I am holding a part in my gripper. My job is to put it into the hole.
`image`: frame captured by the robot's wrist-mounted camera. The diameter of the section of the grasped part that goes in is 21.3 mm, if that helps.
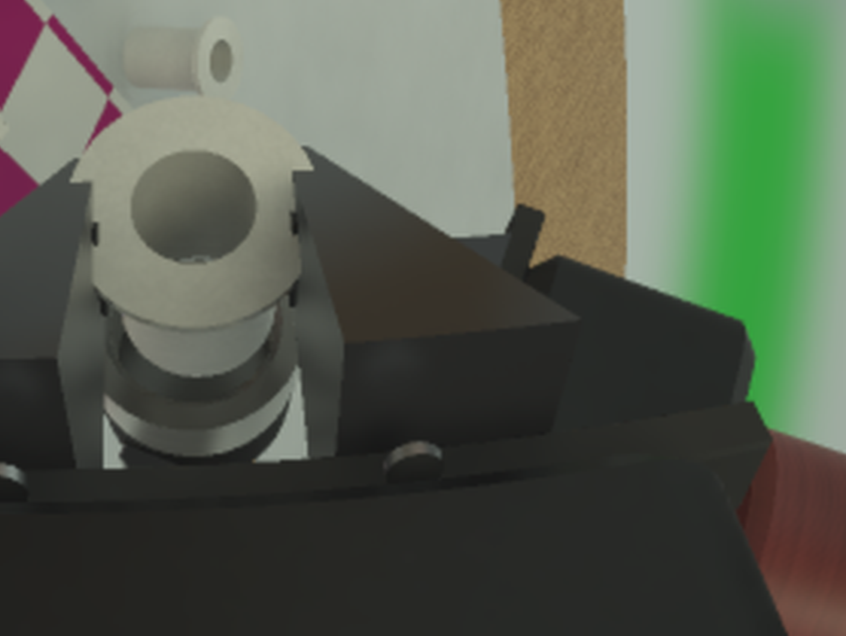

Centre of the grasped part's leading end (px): (198,303)
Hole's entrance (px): (191,319)
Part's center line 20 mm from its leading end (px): (195,247)
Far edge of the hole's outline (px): (187,244)
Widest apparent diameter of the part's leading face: 153 px
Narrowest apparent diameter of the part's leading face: 142 px
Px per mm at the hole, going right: 6.5
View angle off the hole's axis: 19.3 deg
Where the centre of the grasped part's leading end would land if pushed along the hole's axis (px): (200,340)
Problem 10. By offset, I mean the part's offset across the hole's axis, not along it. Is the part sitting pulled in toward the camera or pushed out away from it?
Pulled in toward the camera, 3.4 mm.
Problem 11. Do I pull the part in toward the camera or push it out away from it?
Push it out away from the camera, 3.4 mm.
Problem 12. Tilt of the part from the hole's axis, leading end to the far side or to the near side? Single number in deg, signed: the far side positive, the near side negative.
0.0
